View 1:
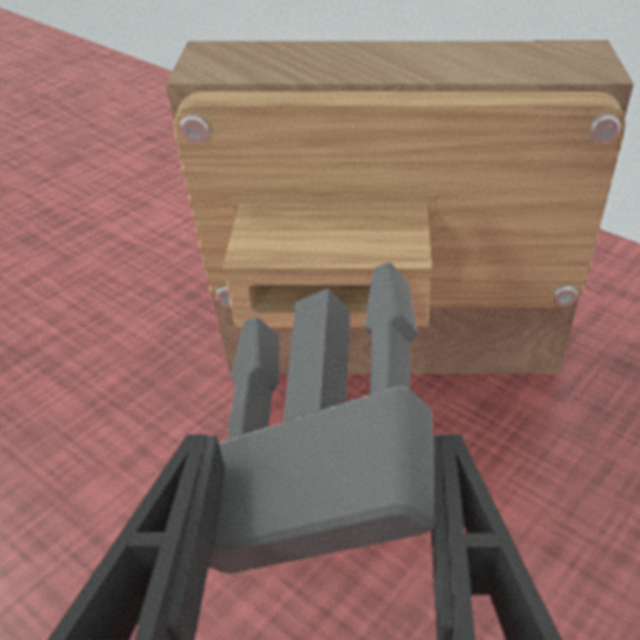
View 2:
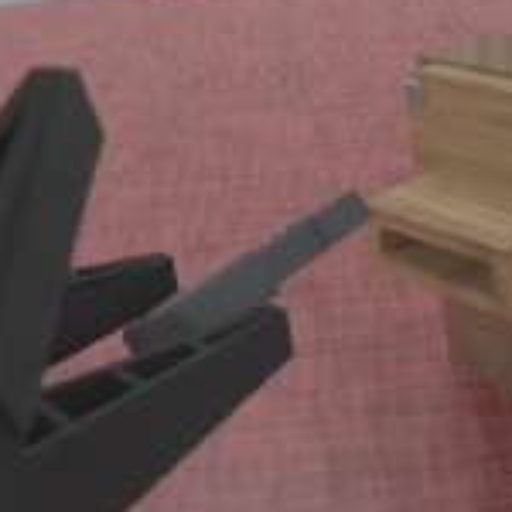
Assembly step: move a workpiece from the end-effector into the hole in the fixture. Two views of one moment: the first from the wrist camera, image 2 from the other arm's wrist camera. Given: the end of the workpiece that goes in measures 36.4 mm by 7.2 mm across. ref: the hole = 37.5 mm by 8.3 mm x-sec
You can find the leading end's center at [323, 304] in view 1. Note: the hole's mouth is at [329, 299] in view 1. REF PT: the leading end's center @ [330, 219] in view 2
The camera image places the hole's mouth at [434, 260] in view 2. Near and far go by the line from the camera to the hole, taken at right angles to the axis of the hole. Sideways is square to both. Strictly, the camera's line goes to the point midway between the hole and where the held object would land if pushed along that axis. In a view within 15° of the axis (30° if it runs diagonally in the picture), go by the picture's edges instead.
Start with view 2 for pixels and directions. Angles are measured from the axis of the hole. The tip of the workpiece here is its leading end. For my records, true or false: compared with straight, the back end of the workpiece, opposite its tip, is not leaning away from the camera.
False
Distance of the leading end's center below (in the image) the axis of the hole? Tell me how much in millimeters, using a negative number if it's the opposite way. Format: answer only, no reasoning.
-18.0
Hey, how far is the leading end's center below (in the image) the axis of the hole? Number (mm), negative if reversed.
-18.0
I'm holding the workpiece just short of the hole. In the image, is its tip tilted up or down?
Up
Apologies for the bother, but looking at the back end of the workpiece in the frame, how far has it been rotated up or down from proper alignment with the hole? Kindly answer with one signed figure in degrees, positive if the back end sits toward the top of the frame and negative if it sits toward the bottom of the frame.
-9°
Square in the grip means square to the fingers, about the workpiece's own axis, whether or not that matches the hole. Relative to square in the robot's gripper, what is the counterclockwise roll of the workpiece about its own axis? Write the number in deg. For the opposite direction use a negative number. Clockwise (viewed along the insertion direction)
31
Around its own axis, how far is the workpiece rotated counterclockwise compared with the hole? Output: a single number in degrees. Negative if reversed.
31
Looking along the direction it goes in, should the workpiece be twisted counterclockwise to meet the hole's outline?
No.
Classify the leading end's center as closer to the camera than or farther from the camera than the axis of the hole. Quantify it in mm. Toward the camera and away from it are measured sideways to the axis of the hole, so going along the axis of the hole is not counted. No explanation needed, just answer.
closer, 12.4 mm
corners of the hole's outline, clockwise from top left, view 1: [247, 284], [409, 284], [408, 312], [252, 312]
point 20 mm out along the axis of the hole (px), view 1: [324, 356]
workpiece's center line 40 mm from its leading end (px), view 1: [308, 504]
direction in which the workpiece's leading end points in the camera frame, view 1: [0.01, -0.85, 0.52]
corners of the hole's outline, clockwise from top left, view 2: [378, 225], [492, 264], [495, 297], [382, 256]
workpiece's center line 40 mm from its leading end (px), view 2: [184, 322]
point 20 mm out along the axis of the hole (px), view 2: [371, 292]
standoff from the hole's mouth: 29.6 mm
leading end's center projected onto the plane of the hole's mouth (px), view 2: [430, 175]
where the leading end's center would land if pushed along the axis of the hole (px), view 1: [331, 217]
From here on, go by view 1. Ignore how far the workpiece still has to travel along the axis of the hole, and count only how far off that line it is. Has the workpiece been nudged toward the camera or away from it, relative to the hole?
Toward it
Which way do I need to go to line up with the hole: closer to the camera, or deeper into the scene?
Deeper into the scene.
